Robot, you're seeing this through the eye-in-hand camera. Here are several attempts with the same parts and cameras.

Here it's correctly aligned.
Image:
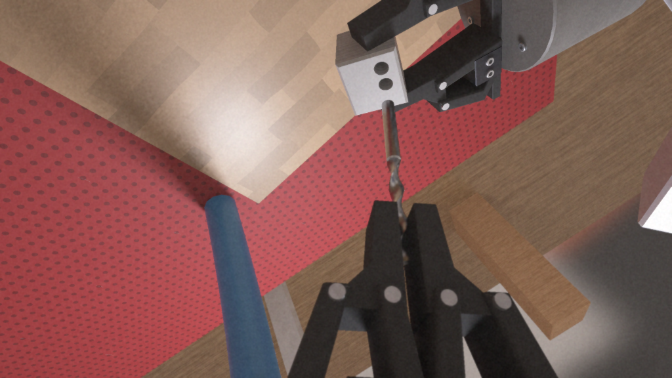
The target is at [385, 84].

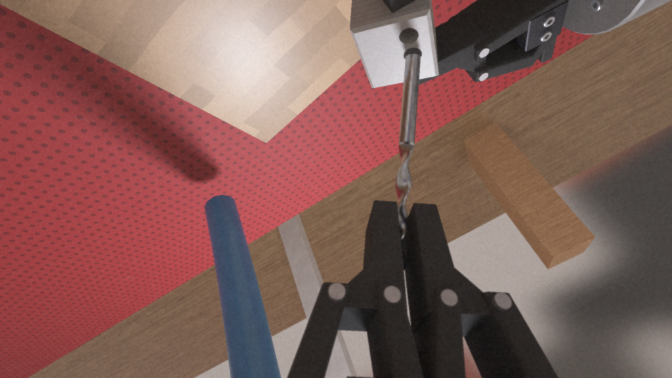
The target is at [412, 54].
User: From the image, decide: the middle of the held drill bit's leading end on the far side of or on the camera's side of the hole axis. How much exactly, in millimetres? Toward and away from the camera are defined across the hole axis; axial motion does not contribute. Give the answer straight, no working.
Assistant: 0 mm
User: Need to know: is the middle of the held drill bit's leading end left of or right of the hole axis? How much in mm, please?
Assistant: 0 mm
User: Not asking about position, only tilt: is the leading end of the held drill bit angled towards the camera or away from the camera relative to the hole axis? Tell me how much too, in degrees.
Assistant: towards, 13 deg

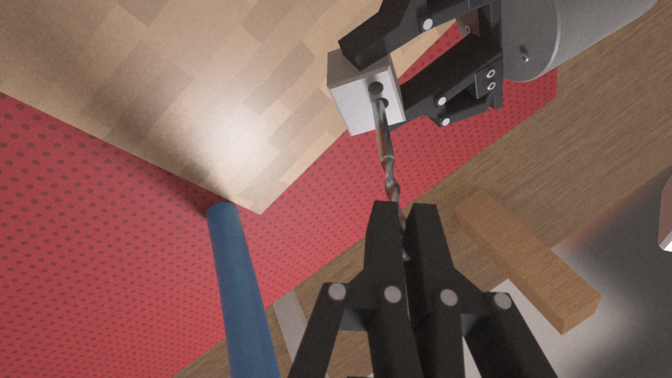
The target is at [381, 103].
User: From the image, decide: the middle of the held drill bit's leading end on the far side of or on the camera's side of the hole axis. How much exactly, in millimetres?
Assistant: 0 mm
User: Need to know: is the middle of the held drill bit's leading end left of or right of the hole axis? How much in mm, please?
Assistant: left, 2 mm
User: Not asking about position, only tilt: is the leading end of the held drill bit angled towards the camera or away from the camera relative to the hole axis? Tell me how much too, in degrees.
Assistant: 0 deg

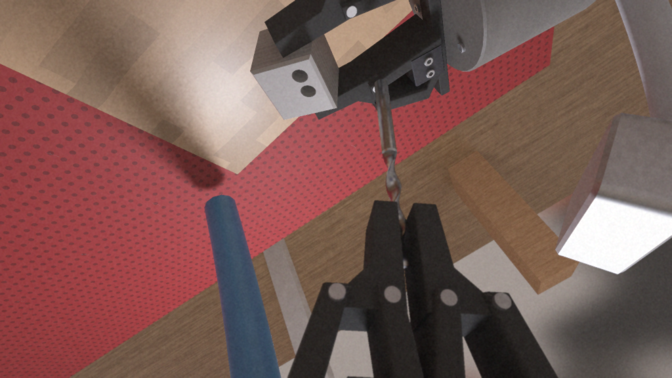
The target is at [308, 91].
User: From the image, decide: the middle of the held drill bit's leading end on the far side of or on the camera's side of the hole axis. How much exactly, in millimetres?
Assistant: camera's side, 8 mm
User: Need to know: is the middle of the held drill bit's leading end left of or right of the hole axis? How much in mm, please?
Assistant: right, 33 mm
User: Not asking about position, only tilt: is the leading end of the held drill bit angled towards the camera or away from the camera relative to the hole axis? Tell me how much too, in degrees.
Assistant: towards, 4 deg

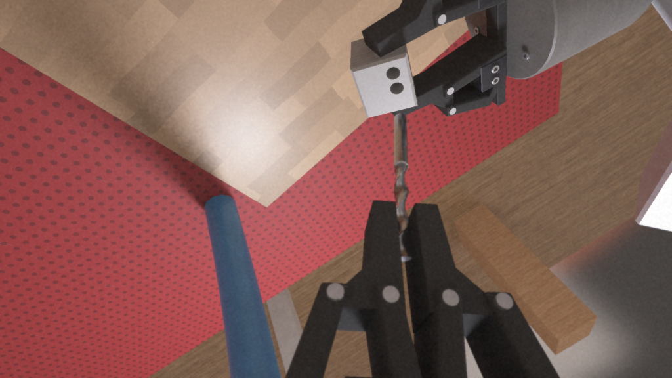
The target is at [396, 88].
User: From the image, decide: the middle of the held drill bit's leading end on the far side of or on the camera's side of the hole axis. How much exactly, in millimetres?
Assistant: 0 mm
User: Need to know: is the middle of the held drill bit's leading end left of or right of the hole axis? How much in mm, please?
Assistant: 0 mm
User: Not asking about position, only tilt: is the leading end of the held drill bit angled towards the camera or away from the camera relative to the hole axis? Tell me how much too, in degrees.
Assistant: away, 6 deg
